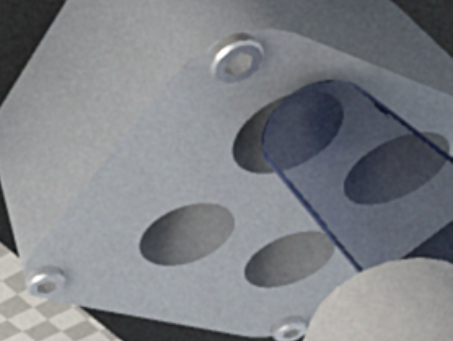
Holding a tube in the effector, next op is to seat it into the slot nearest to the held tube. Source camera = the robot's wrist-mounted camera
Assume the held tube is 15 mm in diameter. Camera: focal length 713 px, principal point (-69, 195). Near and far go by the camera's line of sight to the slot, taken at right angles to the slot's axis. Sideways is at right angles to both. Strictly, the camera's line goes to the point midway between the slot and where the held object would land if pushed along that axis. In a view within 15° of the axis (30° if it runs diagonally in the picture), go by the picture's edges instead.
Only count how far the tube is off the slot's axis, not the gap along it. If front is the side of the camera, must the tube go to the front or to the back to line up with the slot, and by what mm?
To the back, 3.1 mm.

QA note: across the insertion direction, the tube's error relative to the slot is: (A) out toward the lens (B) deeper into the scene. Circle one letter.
A

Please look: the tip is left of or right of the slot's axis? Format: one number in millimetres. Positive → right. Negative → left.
3.3

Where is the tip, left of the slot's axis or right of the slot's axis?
right

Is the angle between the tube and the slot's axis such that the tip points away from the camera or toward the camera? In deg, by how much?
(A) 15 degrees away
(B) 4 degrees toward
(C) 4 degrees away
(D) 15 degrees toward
A

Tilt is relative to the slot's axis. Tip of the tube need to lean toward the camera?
Yes

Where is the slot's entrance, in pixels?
(287, 134)

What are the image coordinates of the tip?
(314, 128)

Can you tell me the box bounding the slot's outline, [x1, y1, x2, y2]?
[232, 91, 343, 173]

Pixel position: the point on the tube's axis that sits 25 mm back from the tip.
(422, 232)

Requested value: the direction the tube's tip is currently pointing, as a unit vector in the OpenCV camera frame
[0.00, -0.52, 0.85]

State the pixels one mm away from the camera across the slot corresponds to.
4.4

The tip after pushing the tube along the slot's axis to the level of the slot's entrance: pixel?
(301, 110)
